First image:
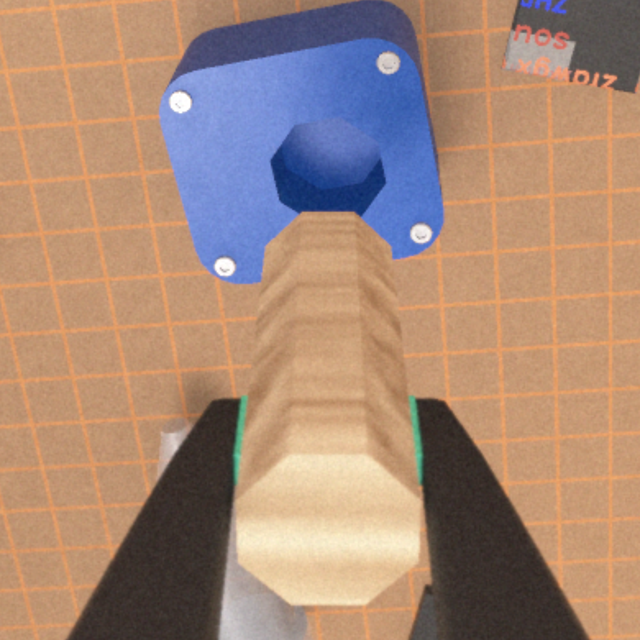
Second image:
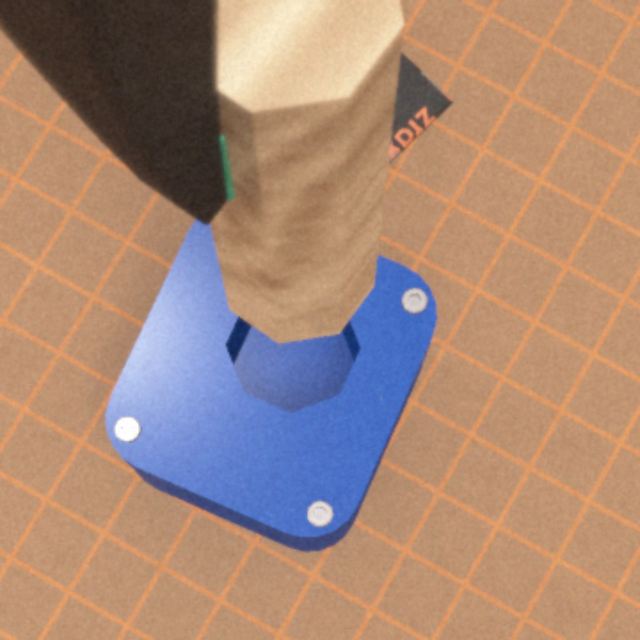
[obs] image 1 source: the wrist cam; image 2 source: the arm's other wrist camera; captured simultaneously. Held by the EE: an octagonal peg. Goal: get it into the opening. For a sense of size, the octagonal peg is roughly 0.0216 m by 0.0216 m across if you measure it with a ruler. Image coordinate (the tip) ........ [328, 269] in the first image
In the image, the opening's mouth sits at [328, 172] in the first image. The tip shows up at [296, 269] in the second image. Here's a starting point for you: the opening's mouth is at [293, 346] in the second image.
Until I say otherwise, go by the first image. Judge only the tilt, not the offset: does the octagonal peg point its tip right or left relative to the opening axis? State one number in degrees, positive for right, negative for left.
-2
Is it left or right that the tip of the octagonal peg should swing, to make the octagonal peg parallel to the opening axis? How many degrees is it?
right, 2°
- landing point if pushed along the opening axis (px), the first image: [336, 174]
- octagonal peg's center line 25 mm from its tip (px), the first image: [328, 337]
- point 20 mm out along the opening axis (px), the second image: [290, 317]
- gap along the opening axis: 44 mm
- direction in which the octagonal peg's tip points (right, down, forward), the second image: [0.00, 0.19, 0.98]
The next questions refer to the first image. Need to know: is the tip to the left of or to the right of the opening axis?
right
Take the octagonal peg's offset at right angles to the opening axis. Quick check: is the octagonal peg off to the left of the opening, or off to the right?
It's off to the right.
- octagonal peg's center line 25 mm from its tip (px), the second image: [293, 203]
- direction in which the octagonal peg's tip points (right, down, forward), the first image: [0.00, -0.40, 0.92]
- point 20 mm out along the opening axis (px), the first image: [323, 211]
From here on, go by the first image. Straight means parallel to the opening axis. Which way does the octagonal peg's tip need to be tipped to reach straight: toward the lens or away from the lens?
Toward the lens, by 2°.
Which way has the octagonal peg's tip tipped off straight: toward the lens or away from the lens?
Away from the lens, by 2°.
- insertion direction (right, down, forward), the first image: [0.04, -0.43, 0.90]
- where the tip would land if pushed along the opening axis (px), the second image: [301, 340]
